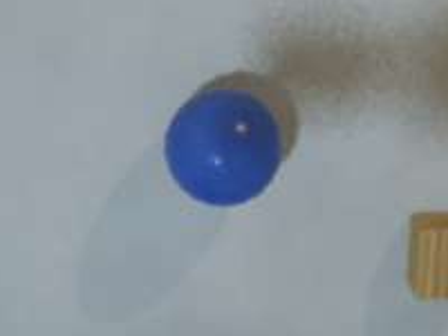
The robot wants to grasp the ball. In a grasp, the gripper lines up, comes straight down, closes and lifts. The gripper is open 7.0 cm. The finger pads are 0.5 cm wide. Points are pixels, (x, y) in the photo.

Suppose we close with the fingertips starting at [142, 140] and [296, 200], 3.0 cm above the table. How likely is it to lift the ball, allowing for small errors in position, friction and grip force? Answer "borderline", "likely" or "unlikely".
borderline
